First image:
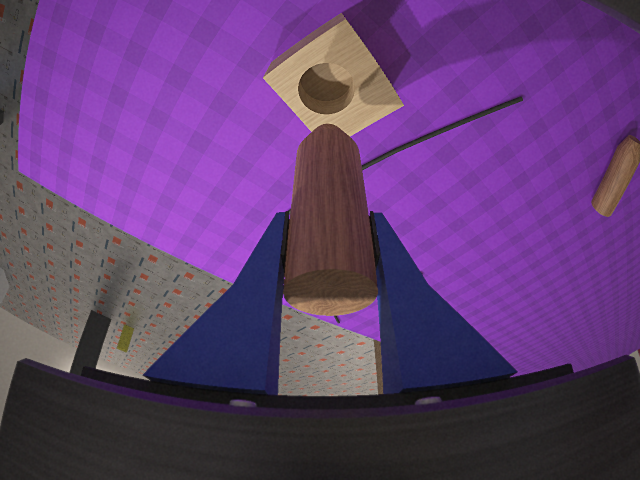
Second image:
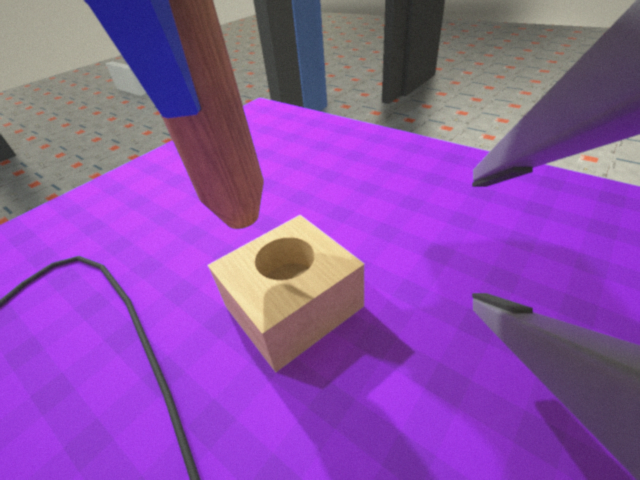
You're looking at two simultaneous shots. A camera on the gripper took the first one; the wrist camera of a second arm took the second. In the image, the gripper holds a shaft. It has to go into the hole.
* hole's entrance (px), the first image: (326, 89)
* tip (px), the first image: (327, 137)
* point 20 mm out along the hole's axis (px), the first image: (327, 103)
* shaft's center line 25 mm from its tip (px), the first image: (328, 169)
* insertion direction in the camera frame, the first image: [0.00, -0.74, 0.67]
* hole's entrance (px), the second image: (284, 257)
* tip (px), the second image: (242, 218)
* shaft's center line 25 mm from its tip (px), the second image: (224, 168)
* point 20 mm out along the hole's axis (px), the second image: (277, 225)
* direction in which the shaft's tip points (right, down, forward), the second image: [0.13, 0.73, 0.67]
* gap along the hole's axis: 26 mm
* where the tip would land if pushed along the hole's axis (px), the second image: (255, 260)
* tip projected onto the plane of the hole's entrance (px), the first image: (326, 114)

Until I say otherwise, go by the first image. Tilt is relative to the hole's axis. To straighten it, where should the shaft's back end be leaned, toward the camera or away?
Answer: It should be leaned toward the camera.

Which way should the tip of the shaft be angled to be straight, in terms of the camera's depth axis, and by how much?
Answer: Away from the camera, 3°

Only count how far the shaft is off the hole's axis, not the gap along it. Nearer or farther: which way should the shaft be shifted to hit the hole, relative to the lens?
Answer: Nearer

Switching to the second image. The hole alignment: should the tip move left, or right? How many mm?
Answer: 14 mm right
